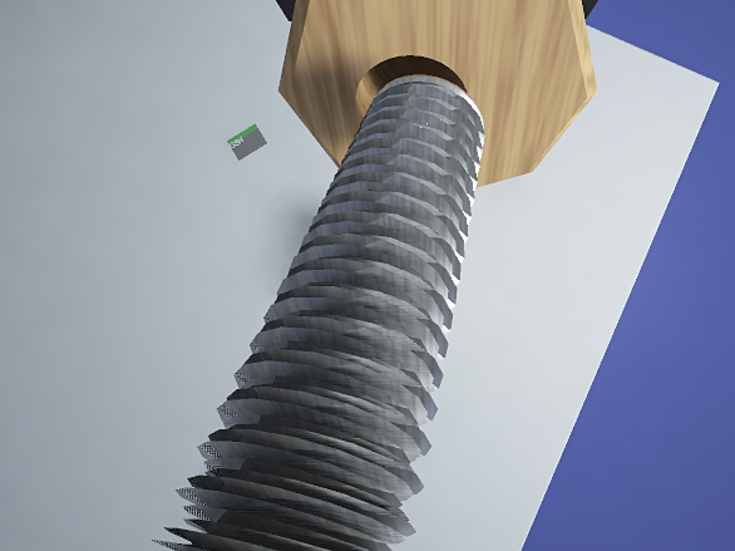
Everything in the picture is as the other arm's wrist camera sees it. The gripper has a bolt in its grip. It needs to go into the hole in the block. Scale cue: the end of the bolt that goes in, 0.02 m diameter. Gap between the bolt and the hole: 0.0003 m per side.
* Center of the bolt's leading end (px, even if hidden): (427, 124)
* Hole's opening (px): (412, 106)
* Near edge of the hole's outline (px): (413, 55)
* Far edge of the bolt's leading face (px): (424, 164)
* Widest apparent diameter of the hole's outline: 113 px
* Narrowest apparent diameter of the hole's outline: 93 px
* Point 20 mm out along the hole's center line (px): (408, 185)
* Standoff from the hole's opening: 8 mm
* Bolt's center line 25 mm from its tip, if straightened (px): (425, 246)
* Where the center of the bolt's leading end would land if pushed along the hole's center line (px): (427, 95)

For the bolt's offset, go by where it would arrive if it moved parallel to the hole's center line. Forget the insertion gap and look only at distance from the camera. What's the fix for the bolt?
Move it away from the camera.

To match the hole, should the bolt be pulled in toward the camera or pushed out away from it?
Pushed out

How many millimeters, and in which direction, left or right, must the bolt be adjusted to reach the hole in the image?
3 mm, left

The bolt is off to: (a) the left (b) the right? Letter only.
b

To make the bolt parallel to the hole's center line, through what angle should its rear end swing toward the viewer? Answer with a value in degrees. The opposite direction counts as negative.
-1

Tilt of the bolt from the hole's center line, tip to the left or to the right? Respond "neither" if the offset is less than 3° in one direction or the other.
Right

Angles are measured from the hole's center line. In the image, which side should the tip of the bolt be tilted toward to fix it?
Left
